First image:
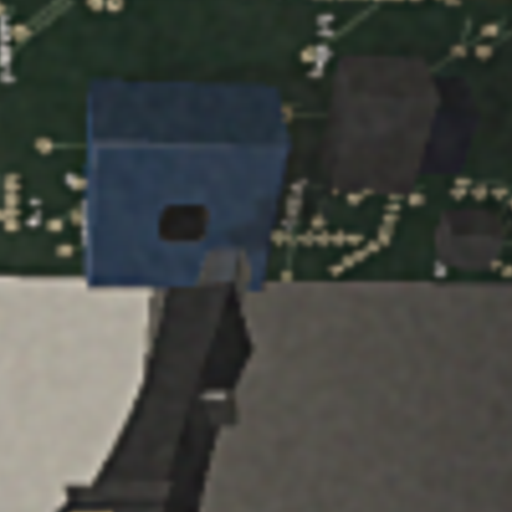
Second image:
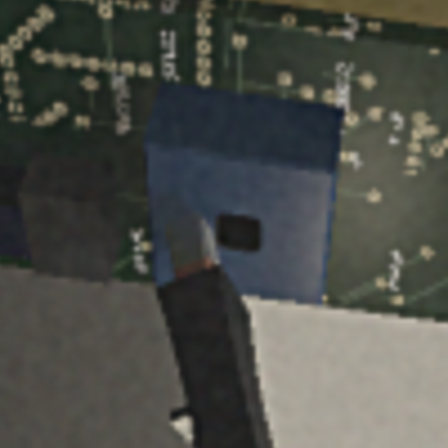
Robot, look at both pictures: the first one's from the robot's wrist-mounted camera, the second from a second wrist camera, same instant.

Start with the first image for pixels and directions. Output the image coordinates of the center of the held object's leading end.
(230, 263)
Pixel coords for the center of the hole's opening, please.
(184, 223)
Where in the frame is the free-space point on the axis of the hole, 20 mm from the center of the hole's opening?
(204, 384)
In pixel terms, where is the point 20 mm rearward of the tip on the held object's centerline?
(180, 407)
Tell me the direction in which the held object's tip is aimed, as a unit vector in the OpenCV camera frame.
[0.21, -0.66, 0.72]
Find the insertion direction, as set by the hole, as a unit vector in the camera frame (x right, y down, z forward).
[-0.10, -0.75, 0.65]
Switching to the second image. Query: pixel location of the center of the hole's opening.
(238, 233)
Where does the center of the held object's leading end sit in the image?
(188, 229)
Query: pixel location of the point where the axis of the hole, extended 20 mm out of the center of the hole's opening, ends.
(205, 392)
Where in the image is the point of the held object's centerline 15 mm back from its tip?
(216, 358)
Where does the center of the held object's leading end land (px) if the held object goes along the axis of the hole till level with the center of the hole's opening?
(193, 209)
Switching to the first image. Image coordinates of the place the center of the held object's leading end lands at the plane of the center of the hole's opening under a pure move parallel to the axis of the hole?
(226, 243)
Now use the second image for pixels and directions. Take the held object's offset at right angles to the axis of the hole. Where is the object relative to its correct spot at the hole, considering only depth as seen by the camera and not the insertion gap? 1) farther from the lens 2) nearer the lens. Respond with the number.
2
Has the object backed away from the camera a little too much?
No
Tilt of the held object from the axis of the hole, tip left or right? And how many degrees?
19 deg left
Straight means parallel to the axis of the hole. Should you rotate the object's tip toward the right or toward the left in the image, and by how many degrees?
Toward the right, 19°
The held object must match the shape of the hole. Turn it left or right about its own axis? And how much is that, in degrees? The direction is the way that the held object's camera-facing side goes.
Unclear from this view: probably between 6 deg right and 42 deg right. A closer look or another angle would help.
